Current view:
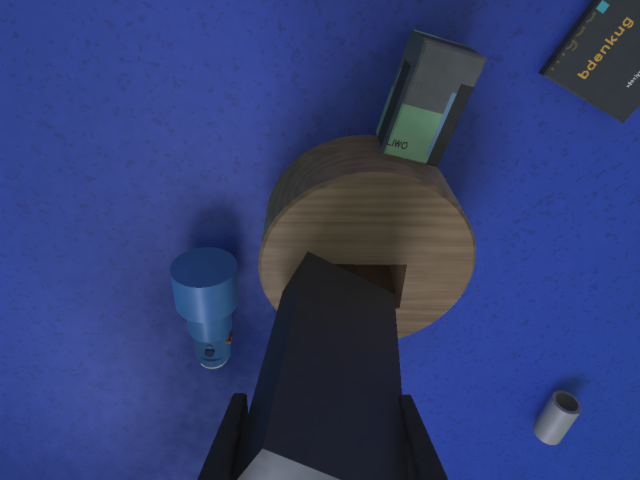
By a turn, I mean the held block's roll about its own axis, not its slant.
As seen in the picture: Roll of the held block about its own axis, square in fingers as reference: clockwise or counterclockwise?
Clockwise

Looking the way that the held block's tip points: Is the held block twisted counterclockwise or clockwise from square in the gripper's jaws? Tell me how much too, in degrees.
27° clockwise

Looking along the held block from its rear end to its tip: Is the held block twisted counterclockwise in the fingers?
No

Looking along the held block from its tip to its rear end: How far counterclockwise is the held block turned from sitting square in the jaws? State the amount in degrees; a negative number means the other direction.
+27
